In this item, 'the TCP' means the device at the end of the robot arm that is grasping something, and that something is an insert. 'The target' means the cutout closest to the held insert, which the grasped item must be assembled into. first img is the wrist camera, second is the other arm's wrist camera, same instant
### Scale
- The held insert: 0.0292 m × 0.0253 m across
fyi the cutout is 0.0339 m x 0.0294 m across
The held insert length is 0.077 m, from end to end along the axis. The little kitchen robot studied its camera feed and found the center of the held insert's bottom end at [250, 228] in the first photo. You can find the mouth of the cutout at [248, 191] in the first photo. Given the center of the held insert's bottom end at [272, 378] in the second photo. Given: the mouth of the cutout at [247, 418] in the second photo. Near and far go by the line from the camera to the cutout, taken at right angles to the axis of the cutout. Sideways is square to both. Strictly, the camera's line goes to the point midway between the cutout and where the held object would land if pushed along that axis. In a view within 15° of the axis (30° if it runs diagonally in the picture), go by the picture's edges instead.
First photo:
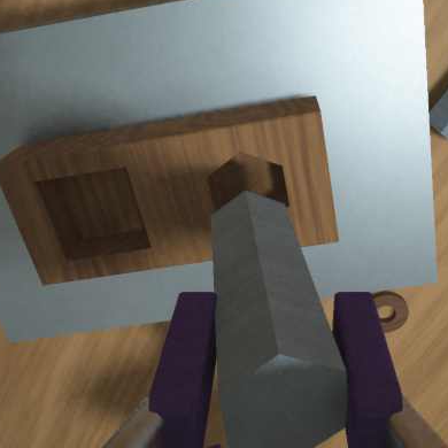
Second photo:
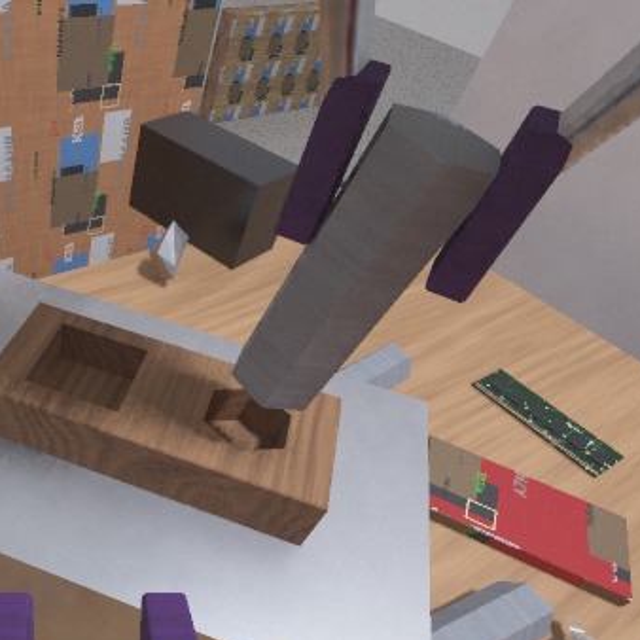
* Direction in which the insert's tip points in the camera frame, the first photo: [-0.14, -0.37, 0.92]
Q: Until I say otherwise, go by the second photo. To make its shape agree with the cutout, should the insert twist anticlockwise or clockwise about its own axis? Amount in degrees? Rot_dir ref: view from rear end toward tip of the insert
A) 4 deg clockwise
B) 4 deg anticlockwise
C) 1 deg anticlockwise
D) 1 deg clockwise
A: B
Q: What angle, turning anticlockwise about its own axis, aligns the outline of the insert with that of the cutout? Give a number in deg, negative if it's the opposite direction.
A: 4
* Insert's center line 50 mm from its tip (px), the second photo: [367, 245]
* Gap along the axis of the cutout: 22.9 mm
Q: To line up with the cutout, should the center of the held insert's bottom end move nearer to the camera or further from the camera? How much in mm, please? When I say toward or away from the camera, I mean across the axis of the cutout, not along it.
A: Further, 3.3 mm
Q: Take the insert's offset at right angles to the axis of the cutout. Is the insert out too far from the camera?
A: No
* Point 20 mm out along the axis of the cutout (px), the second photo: [266, 377]
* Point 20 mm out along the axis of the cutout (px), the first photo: [245, 216]
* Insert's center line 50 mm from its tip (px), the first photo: [269, 322]
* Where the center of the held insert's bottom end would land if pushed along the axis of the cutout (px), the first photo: [253, 199]
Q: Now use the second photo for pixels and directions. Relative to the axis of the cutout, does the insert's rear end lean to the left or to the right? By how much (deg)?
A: Right, 8 deg
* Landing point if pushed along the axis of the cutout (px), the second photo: [249, 425]
